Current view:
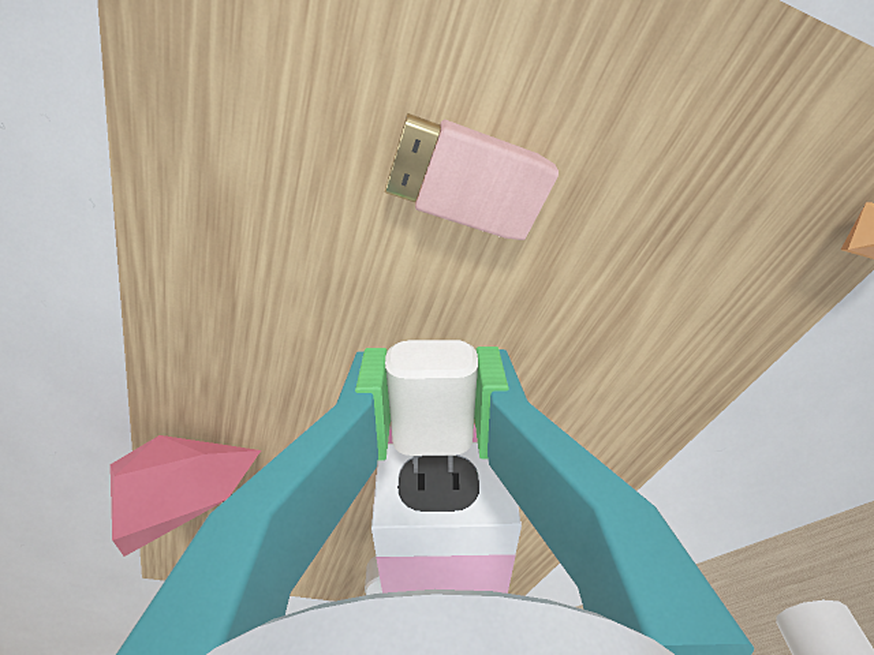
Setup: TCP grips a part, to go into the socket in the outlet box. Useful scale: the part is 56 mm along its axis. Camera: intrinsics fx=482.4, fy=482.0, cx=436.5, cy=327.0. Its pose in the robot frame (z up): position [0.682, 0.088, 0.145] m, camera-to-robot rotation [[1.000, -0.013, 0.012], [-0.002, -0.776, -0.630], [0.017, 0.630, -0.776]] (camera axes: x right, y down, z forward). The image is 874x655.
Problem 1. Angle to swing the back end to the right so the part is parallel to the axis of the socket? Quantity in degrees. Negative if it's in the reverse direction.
0.0
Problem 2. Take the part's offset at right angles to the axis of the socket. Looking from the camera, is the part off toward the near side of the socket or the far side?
Far side
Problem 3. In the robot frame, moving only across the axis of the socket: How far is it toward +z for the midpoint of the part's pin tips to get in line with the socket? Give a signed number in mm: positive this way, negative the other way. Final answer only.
+5.9
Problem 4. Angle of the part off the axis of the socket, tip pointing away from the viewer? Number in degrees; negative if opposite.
0.0
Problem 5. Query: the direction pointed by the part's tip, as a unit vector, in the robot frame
[0.00, -1.00, 0.00]
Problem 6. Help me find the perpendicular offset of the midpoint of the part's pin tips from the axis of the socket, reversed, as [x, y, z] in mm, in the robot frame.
[1.9, 0.0, 5.9]
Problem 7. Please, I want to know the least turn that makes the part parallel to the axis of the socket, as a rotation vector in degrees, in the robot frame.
[0, 0, 0]
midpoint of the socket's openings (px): (438, 481)
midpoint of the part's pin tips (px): (433, 465)
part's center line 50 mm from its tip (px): (431, 369)
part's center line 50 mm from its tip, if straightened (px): (431, 369)
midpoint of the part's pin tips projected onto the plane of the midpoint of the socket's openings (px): (433, 467)
